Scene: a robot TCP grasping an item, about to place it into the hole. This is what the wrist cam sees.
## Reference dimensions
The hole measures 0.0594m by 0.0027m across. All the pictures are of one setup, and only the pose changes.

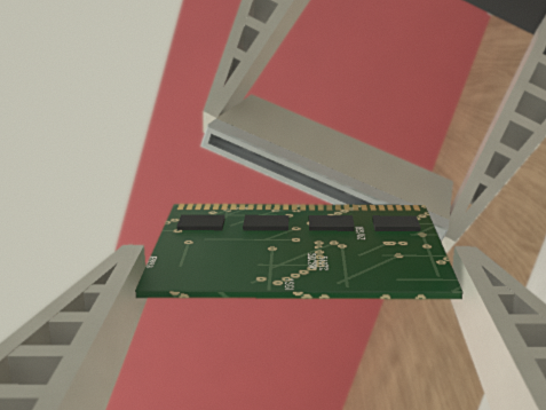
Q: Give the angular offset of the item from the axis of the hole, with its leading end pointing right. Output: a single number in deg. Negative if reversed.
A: -12
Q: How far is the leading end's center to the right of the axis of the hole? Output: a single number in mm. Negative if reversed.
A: -3.9
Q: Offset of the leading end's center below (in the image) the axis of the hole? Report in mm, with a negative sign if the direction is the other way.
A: 2.6
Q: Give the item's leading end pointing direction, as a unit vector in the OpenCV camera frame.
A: [0.00, -0.40, 0.92]

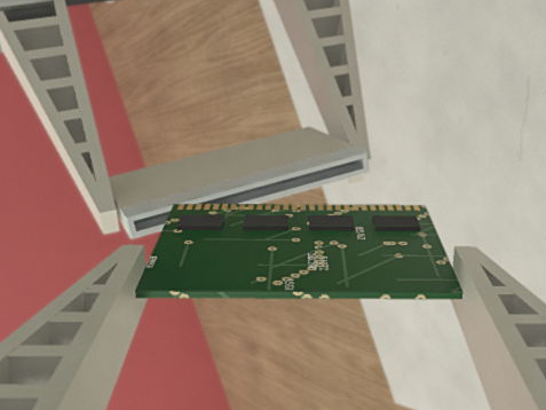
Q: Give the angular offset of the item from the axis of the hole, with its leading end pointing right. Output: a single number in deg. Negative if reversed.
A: 21
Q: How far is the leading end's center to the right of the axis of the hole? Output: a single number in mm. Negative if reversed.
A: 6.9
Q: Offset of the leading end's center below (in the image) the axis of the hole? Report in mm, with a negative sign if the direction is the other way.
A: 0.9
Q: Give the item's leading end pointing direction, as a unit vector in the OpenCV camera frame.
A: [0.00, -0.40, 0.92]

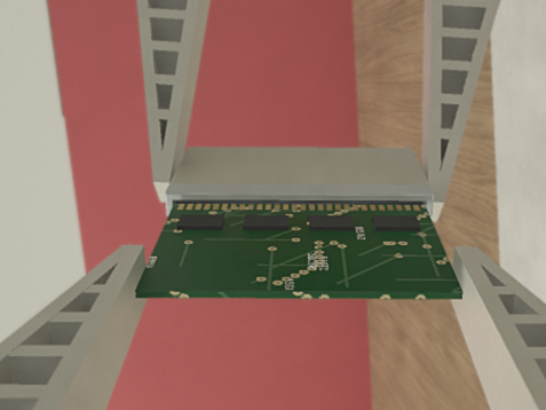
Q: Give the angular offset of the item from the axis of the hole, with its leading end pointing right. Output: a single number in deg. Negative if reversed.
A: 0
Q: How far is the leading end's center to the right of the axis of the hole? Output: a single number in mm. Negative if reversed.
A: 0.0
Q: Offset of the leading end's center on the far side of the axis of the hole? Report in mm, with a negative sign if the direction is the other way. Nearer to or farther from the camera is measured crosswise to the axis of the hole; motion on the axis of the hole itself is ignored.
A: 0.0
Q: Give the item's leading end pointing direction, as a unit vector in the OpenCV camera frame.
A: [0.00, -0.40, 0.92]
